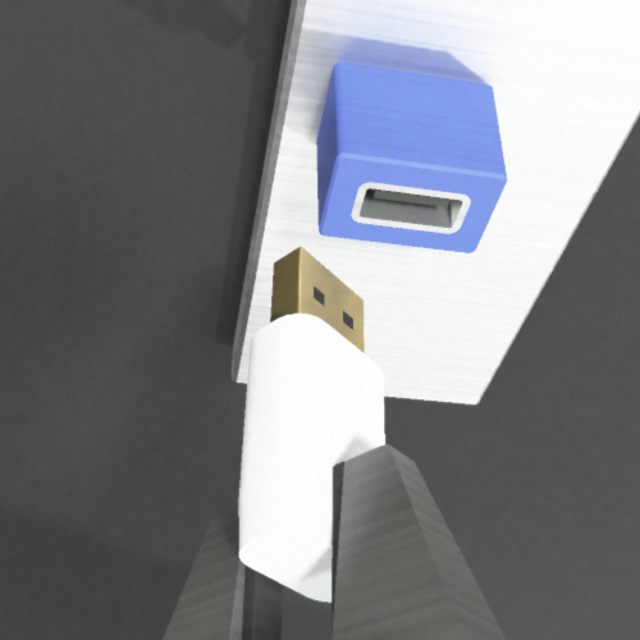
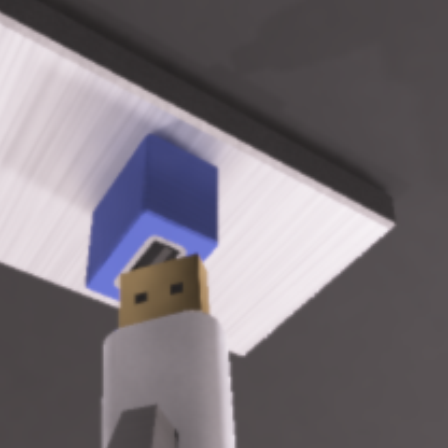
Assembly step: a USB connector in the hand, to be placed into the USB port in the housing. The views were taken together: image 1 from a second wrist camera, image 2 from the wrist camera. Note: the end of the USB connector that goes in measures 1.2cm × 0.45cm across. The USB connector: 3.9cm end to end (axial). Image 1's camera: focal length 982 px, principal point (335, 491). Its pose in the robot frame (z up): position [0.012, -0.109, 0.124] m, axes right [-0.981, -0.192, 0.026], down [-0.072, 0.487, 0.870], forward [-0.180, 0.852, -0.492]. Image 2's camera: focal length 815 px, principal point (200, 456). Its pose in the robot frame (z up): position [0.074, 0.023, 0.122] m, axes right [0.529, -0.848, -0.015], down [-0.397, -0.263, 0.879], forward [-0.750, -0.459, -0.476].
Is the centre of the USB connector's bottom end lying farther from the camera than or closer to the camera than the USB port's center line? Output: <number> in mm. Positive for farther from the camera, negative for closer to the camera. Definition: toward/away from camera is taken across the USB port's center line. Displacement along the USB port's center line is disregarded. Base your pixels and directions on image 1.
0
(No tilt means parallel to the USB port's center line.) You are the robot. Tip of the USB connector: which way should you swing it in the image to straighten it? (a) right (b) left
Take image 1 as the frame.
b
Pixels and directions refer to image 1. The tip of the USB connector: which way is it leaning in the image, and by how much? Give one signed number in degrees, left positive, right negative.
-2°
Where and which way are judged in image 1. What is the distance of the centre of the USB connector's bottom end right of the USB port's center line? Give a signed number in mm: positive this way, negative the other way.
-12
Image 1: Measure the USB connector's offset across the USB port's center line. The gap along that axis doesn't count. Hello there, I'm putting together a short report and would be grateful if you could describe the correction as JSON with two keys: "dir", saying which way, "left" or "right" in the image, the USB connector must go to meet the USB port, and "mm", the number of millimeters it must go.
{"dir": "right", "mm": 12}
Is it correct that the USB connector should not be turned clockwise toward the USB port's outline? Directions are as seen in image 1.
Yes
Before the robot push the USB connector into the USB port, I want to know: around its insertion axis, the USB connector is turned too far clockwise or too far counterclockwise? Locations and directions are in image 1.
Too far clockwise
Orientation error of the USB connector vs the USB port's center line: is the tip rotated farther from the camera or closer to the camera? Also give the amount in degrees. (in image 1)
Farther, 3°
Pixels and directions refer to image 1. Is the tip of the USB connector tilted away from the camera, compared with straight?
Yes
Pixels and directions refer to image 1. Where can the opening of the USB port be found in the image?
(410, 208)
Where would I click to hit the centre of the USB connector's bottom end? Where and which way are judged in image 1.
(319, 281)
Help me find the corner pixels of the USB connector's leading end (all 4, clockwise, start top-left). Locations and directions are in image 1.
(272, 262), (300, 244), (365, 300), (337, 315)
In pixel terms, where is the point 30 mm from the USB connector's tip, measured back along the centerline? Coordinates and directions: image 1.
(314, 490)
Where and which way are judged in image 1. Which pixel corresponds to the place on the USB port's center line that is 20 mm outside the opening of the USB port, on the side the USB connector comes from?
(421, 334)
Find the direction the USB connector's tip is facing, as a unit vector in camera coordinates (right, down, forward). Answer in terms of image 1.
[0.01, -0.85, 0.53]
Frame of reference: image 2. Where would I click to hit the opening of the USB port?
(149, 267)
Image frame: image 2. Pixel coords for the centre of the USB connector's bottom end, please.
(163, 272)
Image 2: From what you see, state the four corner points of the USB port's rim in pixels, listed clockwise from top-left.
(154, 239), (181, 251), (144, 294), (118, 283)
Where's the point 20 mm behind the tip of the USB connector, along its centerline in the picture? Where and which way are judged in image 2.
(166, 387)
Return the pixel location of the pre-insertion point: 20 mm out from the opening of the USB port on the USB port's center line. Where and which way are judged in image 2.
(143, 370)
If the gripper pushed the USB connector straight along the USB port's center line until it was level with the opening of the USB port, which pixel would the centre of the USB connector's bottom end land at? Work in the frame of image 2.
(166, 217)
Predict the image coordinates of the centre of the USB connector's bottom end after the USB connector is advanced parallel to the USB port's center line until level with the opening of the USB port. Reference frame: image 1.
(318, 216)
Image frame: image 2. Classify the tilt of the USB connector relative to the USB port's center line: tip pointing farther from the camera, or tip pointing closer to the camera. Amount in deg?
Farther, 1°
